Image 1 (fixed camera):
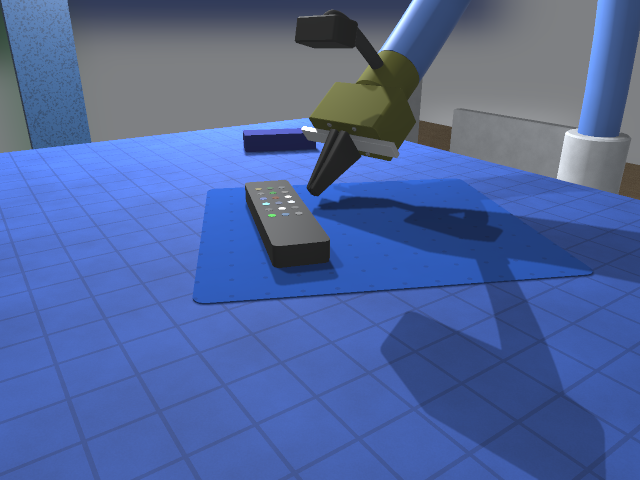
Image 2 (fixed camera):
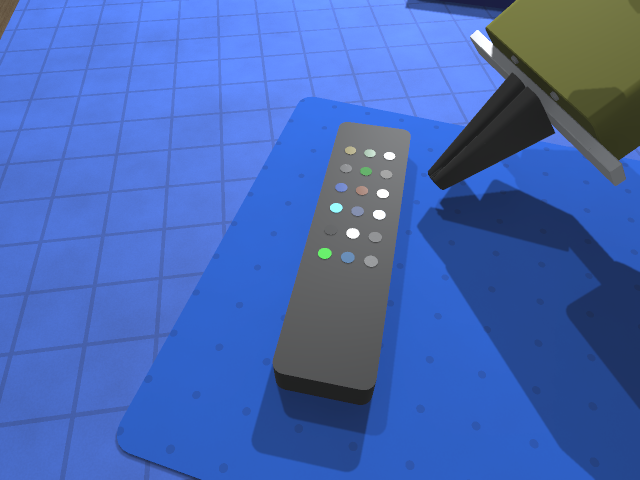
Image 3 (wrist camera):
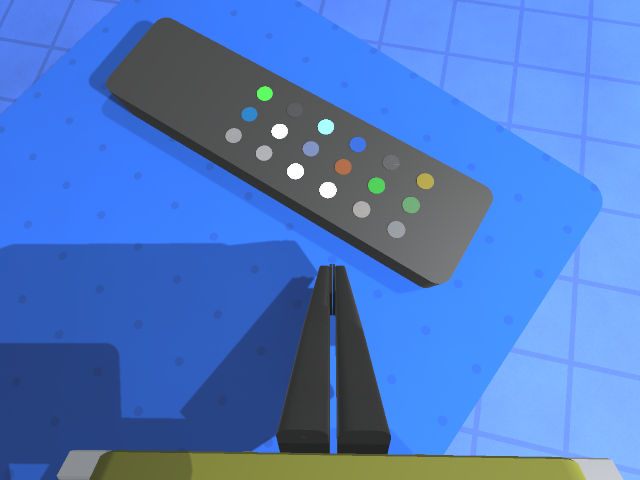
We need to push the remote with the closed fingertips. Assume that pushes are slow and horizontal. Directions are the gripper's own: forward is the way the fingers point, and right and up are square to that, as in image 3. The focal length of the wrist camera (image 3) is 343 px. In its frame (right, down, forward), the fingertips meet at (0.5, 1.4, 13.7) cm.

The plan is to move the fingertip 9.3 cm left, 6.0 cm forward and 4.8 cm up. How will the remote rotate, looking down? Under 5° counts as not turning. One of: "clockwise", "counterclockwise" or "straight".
straight

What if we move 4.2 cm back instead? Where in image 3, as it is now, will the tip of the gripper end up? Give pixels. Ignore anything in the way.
(332, 370)
